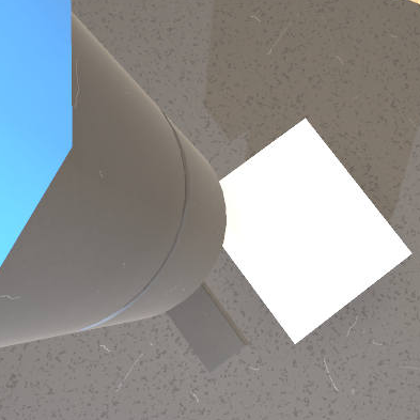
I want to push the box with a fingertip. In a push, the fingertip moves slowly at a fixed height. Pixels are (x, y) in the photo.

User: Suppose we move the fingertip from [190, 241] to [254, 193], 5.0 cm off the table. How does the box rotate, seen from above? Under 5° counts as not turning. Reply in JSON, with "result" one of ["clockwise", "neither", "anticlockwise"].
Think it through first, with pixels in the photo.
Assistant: In the photo, it goes mostly right.
The center of mass is at [304, 239].
The push's line passes above the center of mass.
Pushing right, above the center of mass, turns it clockwise.
Answer: {"result": "clockwise"}
